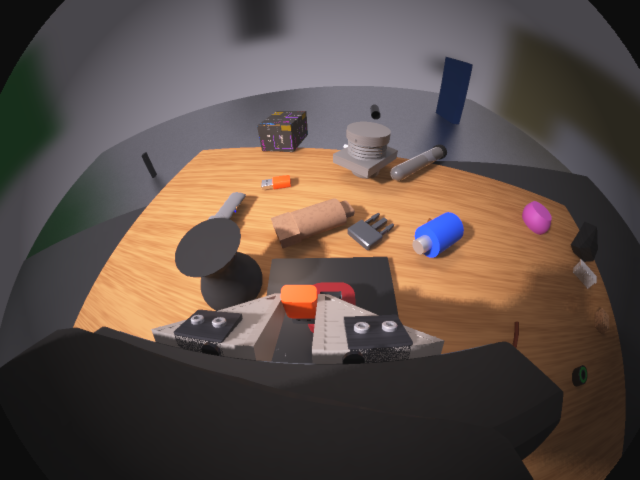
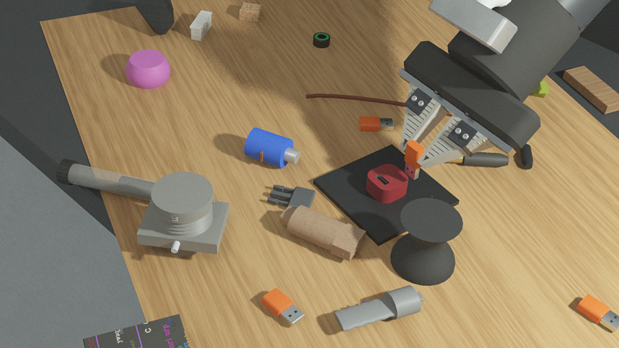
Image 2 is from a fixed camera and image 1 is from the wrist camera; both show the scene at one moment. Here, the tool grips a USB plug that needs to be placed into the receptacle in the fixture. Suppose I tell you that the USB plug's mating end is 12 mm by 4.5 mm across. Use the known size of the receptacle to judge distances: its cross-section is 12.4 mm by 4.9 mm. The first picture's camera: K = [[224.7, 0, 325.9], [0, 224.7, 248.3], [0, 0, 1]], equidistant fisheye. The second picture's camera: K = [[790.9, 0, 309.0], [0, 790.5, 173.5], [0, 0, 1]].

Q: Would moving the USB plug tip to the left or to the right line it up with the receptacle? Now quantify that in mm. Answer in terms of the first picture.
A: right, 15.7 mm

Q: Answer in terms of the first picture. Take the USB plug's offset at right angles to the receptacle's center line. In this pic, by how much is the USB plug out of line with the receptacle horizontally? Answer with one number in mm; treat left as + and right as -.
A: +15.7 mm

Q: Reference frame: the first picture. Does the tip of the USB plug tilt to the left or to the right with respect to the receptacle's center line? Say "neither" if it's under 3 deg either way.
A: neither

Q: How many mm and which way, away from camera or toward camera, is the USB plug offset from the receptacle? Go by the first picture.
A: 15.6 mm toward the camera.

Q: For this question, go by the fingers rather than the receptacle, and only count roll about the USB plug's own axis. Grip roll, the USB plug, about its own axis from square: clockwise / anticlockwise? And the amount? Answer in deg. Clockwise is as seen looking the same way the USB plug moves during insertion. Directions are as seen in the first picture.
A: 0 deg
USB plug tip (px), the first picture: [304, 320]
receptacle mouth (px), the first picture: [330, 295]
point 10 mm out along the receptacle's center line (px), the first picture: [330, 286]
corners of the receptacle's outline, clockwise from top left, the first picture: [320, 291], [341, 291], [341, 298], [320, 299]
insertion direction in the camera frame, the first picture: [0.02, 0.62, 0.79]
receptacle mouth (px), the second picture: [382, 179]
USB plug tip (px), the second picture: [411, 174]
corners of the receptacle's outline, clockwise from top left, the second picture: [375, 176], [379, 174], [389, 182], [385, 185]
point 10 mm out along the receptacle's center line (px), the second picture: [383, 170]
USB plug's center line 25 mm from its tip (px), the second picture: [414, 150]
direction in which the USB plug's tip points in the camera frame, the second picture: [-0.03, 0.75, 0.66]
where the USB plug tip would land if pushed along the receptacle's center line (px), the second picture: [409, 181]
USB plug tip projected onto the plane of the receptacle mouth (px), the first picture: [306, 324]
